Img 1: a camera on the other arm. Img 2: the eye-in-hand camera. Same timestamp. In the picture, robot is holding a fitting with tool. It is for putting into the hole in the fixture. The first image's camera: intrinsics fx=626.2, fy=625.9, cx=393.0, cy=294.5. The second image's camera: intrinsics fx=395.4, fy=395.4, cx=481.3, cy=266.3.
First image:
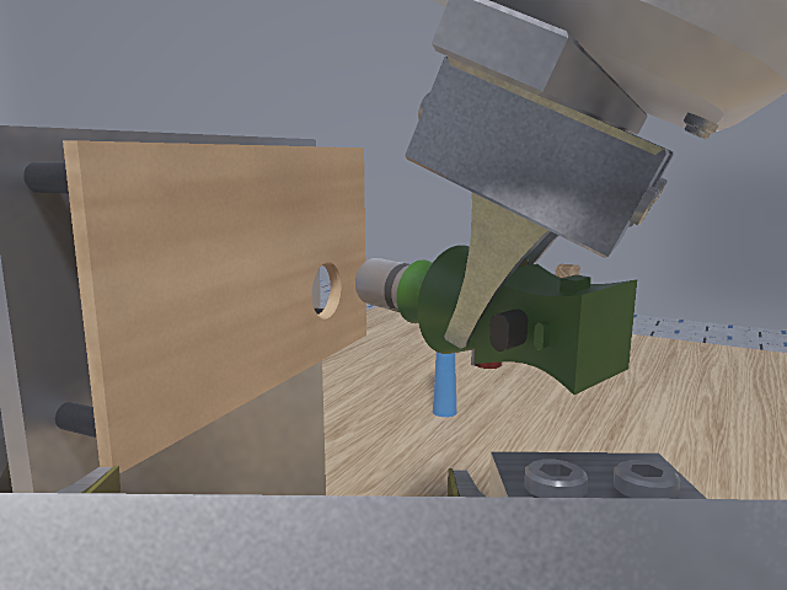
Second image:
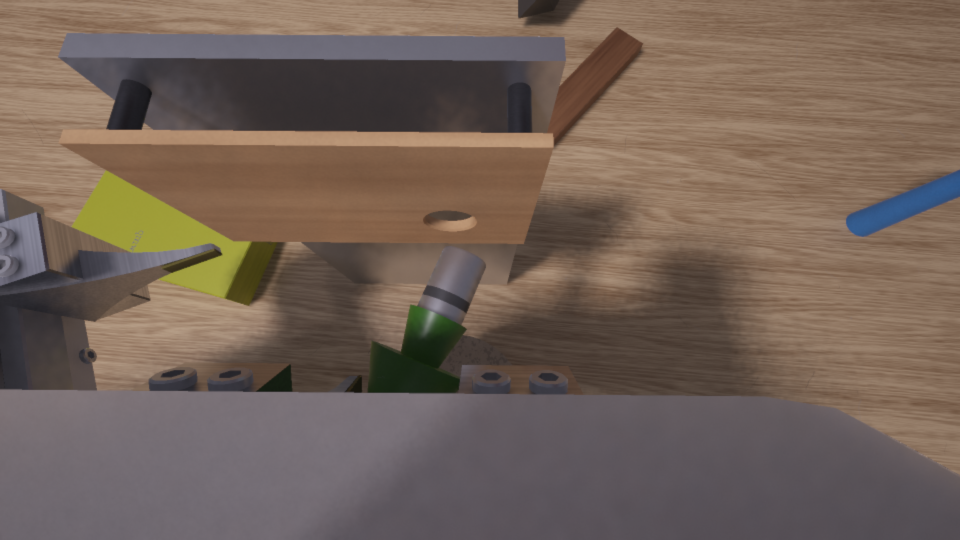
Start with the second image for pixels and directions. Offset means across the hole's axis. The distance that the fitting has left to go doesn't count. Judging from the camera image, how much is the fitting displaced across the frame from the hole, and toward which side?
4 mm toward the right
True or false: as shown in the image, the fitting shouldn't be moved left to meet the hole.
False
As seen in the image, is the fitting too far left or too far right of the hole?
Too far right
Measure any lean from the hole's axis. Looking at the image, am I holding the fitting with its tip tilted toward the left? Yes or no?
No
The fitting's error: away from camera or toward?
Toward the camera.
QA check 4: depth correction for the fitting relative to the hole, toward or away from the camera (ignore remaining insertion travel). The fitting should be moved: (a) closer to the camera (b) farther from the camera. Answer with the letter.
b
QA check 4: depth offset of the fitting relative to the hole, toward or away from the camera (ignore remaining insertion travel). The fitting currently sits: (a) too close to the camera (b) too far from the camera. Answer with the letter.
a
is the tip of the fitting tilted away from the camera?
no
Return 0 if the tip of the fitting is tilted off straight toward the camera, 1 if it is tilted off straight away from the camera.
0
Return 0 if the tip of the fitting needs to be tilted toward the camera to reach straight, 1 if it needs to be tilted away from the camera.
1
